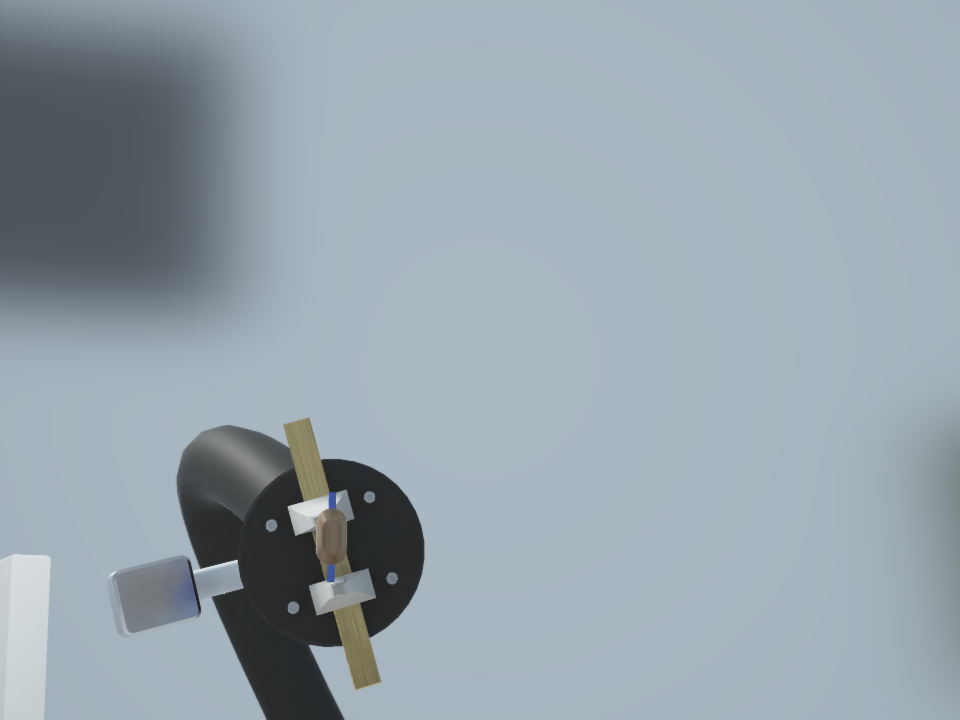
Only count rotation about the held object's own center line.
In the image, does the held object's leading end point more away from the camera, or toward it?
Toward

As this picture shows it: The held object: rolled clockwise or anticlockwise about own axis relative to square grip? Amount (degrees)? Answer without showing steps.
Clockwise, 16°
